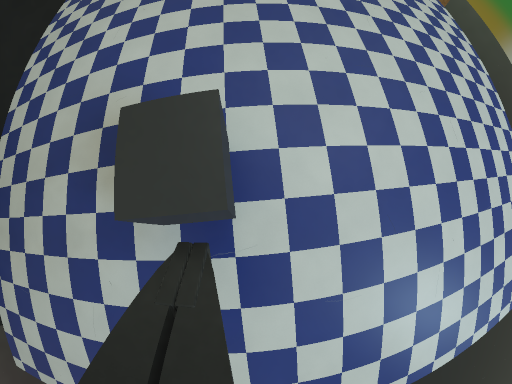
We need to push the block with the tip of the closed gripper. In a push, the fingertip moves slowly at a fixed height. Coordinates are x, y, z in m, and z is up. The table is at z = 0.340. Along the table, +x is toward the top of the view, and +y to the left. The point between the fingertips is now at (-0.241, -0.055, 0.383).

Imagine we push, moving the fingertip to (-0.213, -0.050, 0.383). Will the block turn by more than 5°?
No

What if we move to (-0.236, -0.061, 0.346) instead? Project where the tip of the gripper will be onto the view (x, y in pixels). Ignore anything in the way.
(216, 240)

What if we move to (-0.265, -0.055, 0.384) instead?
(195, 299)
